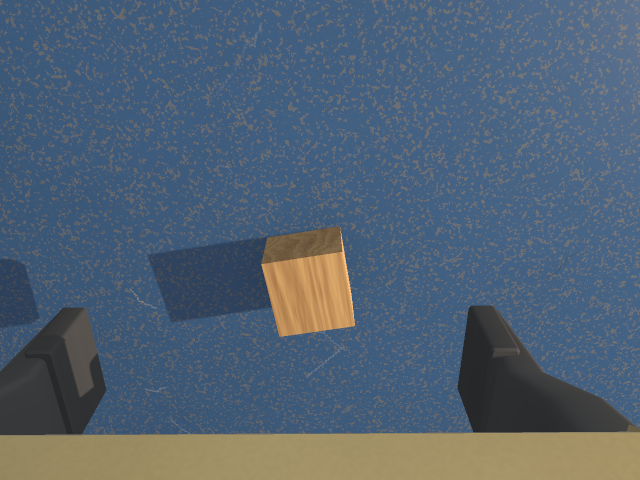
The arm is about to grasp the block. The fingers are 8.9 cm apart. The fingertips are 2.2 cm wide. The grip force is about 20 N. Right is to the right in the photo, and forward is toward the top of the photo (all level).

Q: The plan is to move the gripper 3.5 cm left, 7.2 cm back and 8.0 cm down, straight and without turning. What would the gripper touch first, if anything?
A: The table

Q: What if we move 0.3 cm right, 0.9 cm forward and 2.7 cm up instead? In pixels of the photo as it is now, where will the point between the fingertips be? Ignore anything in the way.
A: (283, 400)

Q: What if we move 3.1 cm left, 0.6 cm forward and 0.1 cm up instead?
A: (149, 331)

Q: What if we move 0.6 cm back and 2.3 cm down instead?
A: (286, 318)
